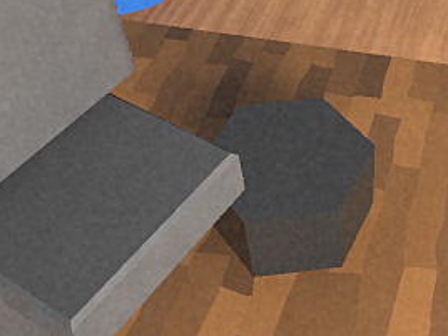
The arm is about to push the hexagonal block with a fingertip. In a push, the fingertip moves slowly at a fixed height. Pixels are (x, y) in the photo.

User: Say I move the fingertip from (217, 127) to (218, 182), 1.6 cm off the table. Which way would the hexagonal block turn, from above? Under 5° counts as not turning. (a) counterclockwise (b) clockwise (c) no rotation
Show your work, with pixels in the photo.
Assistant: In the photo, it goes mostly down.
The center of mass is at (289, 184).
The push's line passes left of the center of mass.
Pushing down, left of the center of mass, turns it counterclockwise.
Answer: a
